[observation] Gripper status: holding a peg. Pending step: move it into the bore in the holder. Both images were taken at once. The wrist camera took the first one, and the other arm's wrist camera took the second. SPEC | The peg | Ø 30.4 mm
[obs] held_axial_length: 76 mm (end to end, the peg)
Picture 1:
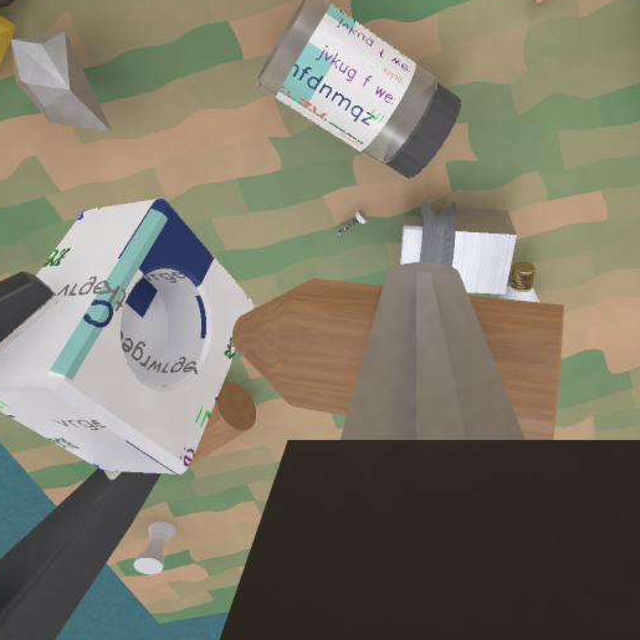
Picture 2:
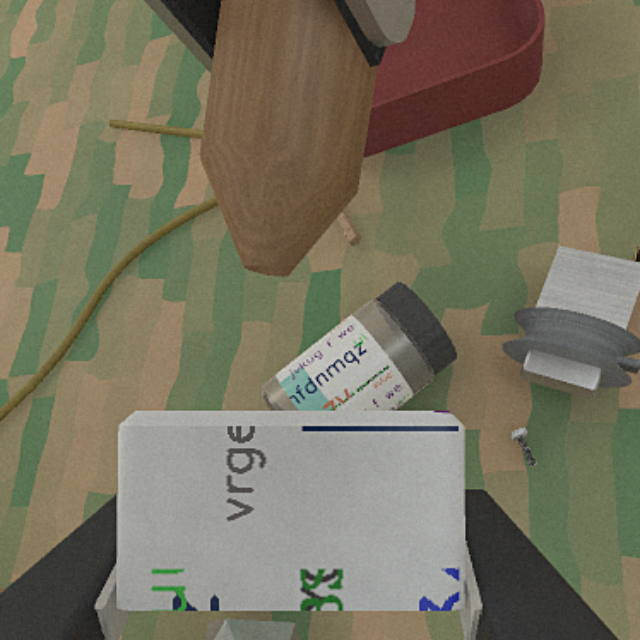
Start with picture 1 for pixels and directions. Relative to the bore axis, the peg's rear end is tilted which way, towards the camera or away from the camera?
Away

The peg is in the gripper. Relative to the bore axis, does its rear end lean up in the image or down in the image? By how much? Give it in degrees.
Down, 9.6°

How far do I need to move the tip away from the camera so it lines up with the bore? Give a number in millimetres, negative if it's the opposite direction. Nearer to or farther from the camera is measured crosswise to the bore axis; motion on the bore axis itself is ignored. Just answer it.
+6.1

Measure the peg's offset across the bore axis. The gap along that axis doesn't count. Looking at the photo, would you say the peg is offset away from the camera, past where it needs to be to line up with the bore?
No

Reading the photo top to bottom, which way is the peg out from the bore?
Toward the bottom

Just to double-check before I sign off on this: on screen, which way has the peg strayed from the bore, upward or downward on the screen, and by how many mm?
Downward, 2.5 mm

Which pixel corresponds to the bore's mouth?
(170, 326)

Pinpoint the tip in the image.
(242, 332)

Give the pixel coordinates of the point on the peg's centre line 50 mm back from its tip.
(437, 359)

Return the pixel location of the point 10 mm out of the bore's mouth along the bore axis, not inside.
(200, 324)

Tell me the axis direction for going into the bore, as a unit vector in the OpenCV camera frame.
[-0.94, 0.10, 0.33]

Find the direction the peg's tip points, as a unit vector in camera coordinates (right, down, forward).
[-0.96, -0.08, 0.28]

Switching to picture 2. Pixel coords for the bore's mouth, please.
(287, 414)

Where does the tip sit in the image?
(266, 271)

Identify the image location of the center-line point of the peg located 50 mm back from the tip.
(305, 7)

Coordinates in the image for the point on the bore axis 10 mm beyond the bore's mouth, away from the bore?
(287, 365)

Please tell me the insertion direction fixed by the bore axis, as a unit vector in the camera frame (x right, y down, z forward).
[0.00, 1.00, -0.03]

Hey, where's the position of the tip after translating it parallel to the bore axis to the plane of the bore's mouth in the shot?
(265, 414)

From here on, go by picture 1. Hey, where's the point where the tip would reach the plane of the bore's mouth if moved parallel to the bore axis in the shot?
(153, 336)
